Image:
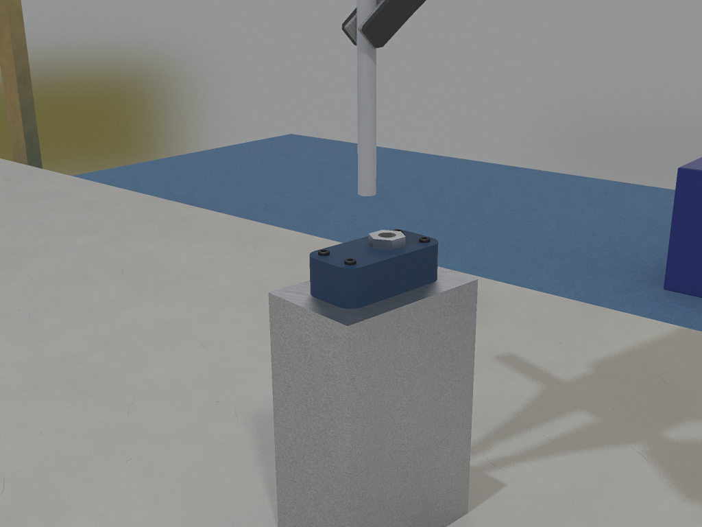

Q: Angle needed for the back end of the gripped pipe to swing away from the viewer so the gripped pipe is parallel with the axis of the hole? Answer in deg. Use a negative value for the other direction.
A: 3.3

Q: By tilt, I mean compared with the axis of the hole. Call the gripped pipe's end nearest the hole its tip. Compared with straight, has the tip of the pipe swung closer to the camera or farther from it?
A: farther

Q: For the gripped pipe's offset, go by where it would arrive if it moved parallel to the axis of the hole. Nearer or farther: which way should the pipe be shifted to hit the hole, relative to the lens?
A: Farther

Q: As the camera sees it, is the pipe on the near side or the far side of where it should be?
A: the near side

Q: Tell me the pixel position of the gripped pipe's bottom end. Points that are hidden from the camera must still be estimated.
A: [367, 193]

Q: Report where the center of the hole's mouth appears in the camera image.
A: [387, 235]

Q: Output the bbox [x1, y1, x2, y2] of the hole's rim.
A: [378, 232, 396, 237]

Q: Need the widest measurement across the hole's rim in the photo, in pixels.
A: 18

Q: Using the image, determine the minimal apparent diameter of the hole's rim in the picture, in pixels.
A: 5

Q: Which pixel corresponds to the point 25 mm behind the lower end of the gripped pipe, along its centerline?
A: [366, 124]

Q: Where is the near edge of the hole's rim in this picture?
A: [387, 237]

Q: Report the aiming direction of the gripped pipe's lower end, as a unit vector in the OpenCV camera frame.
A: [0.01, 0.93, 0.37]

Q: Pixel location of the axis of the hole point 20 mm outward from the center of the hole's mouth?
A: [387, 181]

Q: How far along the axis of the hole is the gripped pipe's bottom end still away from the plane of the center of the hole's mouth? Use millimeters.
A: 16.7 mm

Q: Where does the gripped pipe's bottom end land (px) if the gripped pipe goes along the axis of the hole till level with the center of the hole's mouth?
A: [367, 238]

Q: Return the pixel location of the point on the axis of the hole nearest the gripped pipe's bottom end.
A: [387, 190]
